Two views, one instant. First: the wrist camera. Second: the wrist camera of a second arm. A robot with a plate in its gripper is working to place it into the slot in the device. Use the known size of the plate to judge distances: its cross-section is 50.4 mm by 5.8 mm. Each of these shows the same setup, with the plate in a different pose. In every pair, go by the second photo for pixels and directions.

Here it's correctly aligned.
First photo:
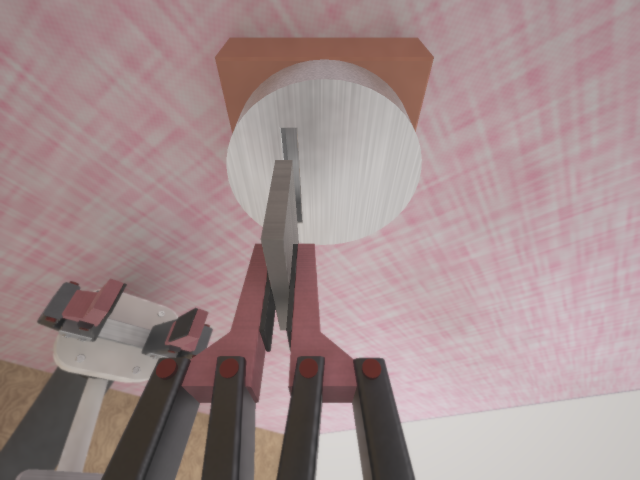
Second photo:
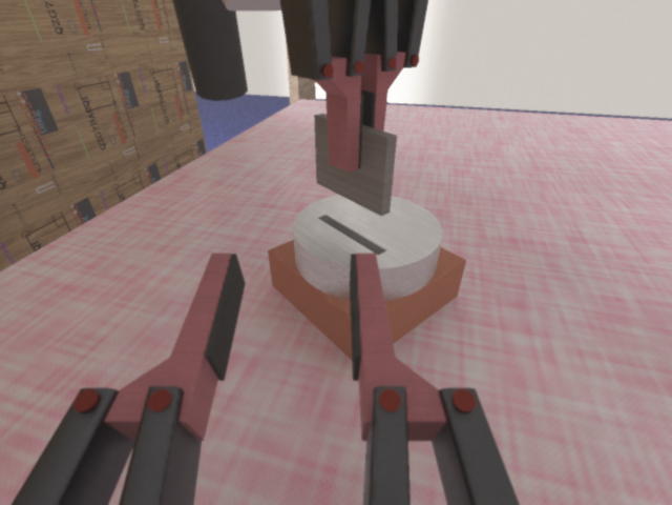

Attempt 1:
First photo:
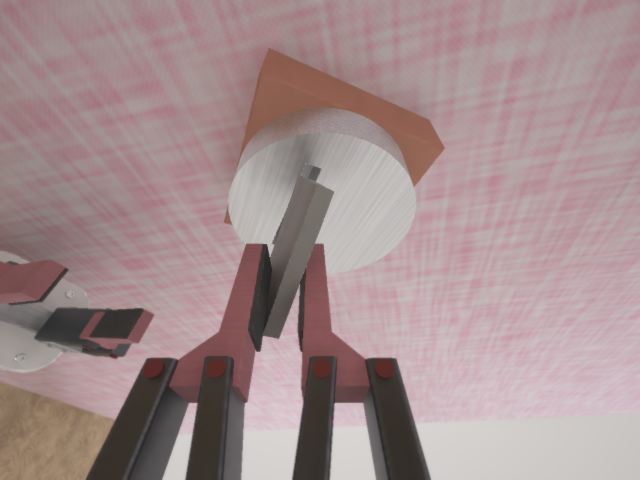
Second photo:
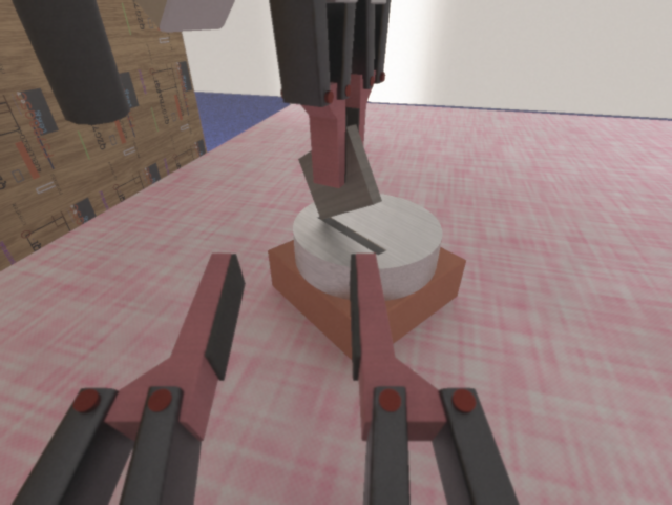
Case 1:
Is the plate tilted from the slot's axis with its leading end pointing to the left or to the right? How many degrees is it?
21 degrees right
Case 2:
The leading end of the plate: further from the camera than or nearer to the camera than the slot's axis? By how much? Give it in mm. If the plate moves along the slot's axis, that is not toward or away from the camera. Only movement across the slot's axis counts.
2 mm nearer
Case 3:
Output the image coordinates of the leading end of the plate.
[348, 211]
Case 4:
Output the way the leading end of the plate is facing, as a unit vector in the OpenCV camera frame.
[0.34, 0.93, 0.13]
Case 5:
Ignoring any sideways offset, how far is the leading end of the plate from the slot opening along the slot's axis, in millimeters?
14 mm

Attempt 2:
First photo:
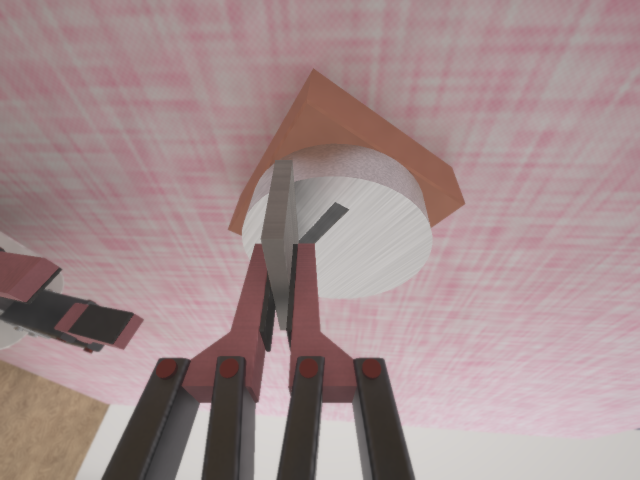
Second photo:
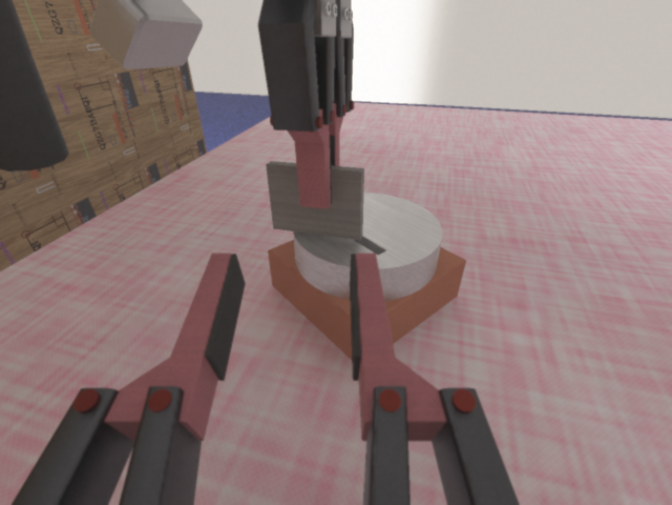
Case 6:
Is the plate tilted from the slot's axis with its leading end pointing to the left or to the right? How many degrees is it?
1 degree right
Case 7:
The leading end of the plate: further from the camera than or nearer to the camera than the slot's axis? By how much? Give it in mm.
2 mm nearer
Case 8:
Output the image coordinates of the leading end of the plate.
[316, 232]
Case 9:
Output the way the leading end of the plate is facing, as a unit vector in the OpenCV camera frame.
[0.02, 0.87, 0.50]
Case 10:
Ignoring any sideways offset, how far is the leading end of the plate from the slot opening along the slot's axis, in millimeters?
1 mm

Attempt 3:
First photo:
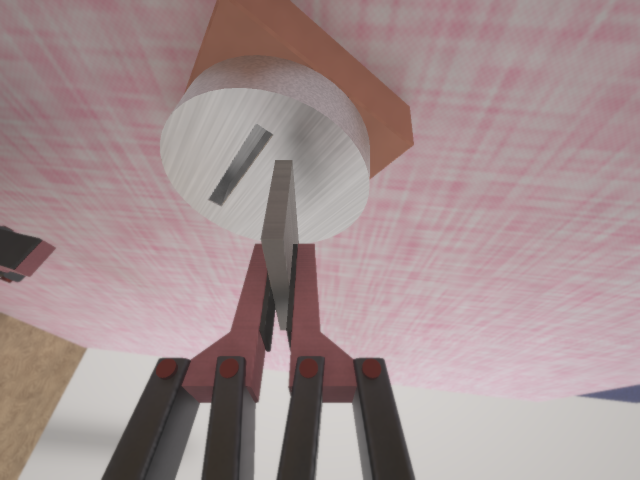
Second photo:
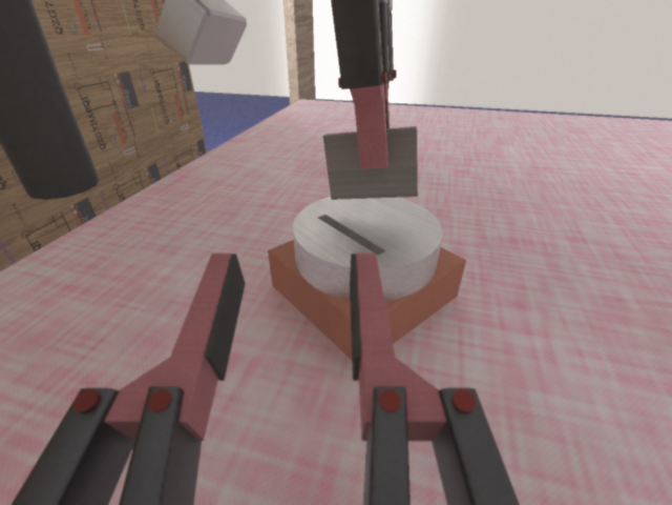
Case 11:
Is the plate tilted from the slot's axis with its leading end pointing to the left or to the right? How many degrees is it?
7 degrees right
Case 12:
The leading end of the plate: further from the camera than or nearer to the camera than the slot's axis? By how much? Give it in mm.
21 mm further
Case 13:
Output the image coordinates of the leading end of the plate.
[373, 196]
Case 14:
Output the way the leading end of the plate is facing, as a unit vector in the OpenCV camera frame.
[0.12, 0.89, 0.44]
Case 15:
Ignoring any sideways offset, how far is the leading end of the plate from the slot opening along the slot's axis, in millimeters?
12 mm
